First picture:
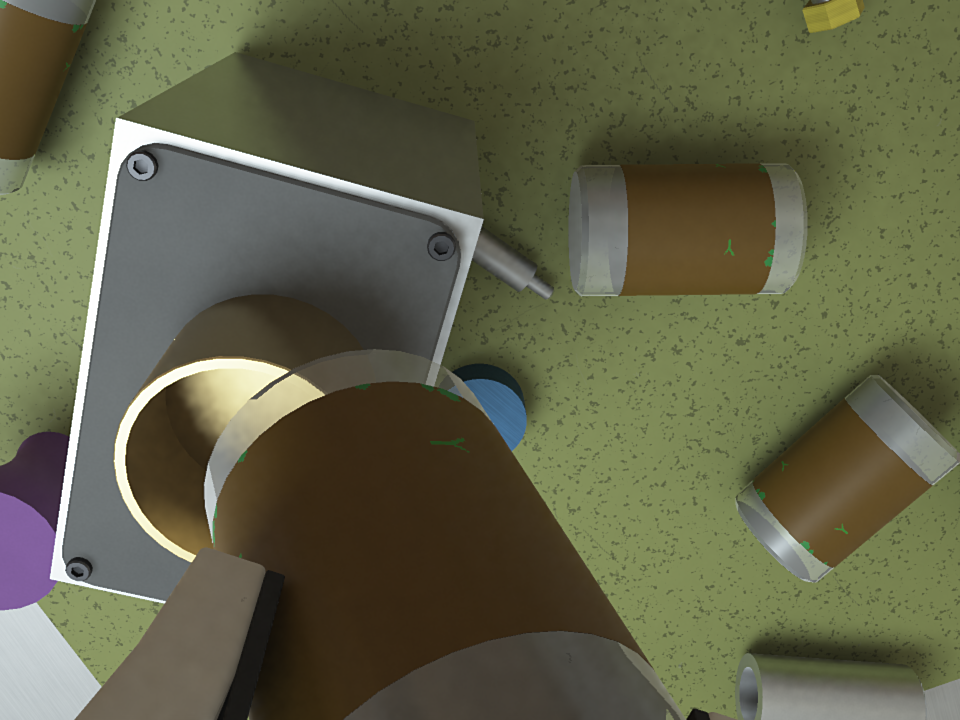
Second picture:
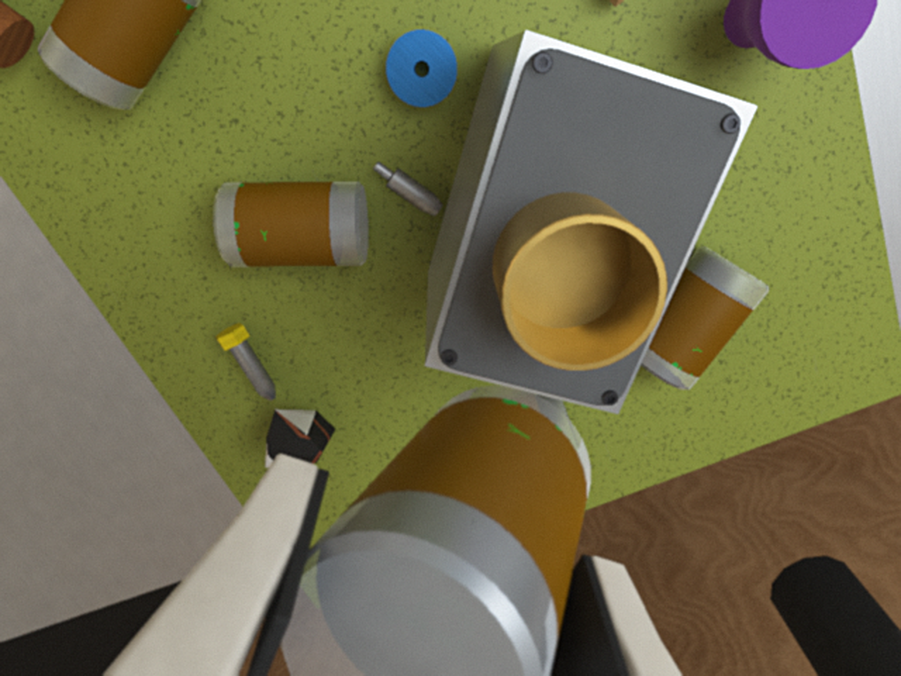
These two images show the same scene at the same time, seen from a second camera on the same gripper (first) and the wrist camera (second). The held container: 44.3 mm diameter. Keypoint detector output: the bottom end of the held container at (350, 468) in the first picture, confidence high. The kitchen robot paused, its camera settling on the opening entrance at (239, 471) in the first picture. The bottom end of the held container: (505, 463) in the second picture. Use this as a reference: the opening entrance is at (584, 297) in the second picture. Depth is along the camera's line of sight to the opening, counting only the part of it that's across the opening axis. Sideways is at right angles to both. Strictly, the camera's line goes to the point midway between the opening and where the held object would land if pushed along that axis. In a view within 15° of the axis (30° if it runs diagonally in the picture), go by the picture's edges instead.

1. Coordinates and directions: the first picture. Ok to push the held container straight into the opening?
No. Swing the held container's tail end 21° to the left, pivoting on its leading end. Shift the held container 18.3 mm to the left and 36.4 mm away from the viewer. Then guide it straight in.
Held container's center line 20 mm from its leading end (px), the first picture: (385, 553)
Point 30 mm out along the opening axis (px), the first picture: (207, 553)
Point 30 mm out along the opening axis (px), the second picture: (609, 334)
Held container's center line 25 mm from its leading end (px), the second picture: (479, 511)
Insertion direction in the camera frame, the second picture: [-0.02, -0.40, 0.92]
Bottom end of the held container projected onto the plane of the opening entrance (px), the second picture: (490, 377)
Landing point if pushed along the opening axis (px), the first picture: (374, 345)
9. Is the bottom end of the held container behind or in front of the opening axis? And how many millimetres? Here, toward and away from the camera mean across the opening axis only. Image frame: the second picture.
15.4 mm behind
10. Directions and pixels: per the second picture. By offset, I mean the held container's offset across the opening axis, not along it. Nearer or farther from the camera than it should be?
farther
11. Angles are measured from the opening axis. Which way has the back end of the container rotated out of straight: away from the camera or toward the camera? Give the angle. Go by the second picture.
Toward the camera, 15°
